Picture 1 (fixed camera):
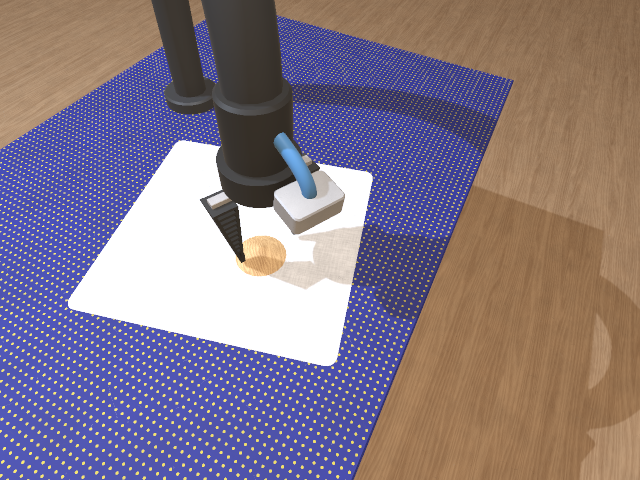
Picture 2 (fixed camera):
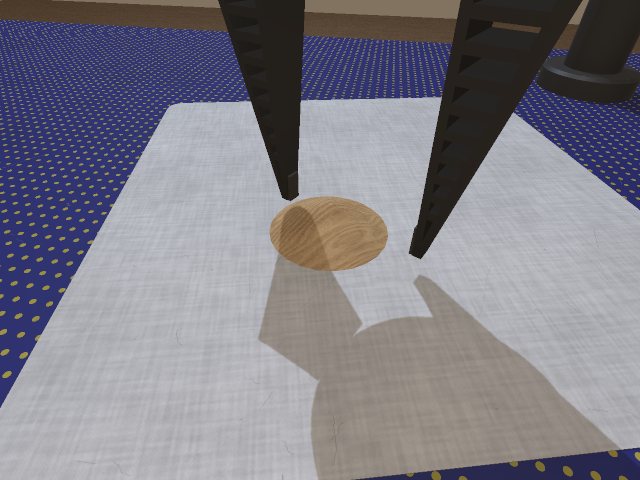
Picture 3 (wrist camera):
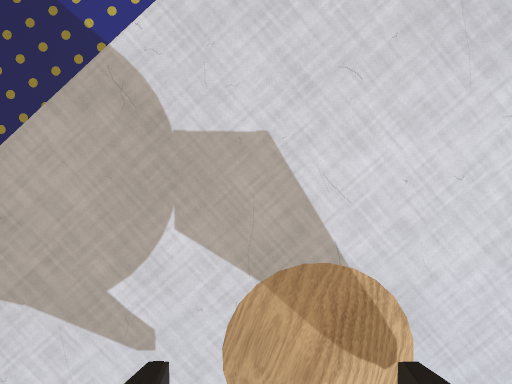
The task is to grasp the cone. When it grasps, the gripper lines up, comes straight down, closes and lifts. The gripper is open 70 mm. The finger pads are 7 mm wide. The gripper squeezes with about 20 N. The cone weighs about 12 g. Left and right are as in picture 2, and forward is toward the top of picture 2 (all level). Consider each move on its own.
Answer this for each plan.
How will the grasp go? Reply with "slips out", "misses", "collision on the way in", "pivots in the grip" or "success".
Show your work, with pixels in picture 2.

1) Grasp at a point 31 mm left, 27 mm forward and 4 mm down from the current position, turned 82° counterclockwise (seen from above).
Open fingertips: (240, 224) and (331, 175)
Their height above the table: 7 mm
Way in: clear.
Between the pads: nothing. They close 4 mm short of it.
Answer: misses

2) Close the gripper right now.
Open fingertips: (294, 198) and (411, 249)
Their height above the table: 11 mm
Way in: clear.
The fingers overlap it by 6 mm from their tips.
They meet a corner or a slope.
That's too steep for friction to hold.
Answer: slips out
